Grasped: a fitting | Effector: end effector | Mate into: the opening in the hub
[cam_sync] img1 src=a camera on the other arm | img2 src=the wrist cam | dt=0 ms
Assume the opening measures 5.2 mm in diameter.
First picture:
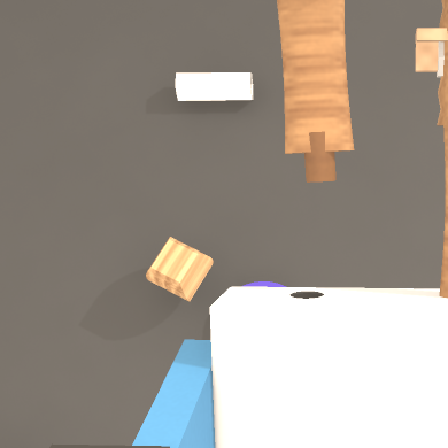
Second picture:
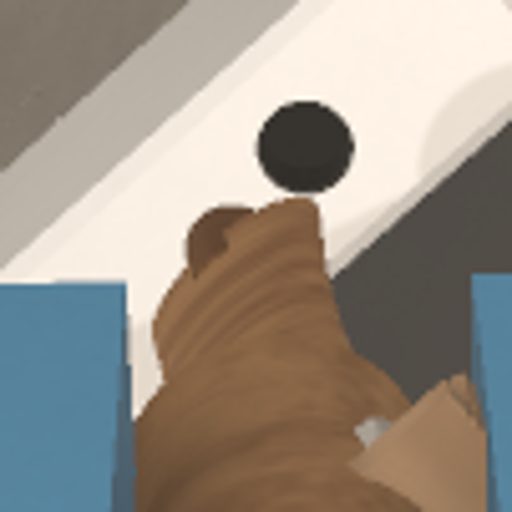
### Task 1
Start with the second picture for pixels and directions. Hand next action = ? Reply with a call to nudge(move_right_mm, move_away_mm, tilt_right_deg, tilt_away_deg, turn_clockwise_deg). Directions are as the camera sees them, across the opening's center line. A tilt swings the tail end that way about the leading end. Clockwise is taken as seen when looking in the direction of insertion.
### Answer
nudge(4.1, 0.2, -4, 0, 0)
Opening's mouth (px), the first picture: (306, 294)
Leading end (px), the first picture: (321, 181)
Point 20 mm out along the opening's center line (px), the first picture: (305, 175)
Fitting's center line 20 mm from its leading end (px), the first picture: (313, 52)
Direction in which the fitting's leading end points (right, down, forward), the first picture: [0.05, 0.99, 0.15]
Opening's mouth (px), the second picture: (305, 148)
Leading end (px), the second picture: (230, 246)
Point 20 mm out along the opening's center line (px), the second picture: (308, 254)
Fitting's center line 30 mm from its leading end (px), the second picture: (271, 459)
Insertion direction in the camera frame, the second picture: [0.00, -0.22, 0.97]
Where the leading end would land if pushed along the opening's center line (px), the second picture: (235, 145)
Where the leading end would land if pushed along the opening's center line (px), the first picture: (322, 298)
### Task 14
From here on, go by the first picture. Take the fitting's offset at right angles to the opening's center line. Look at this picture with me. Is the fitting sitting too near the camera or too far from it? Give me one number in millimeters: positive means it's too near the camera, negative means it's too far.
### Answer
+3.2 mm
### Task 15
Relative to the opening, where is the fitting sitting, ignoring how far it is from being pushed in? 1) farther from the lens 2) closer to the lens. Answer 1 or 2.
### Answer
2
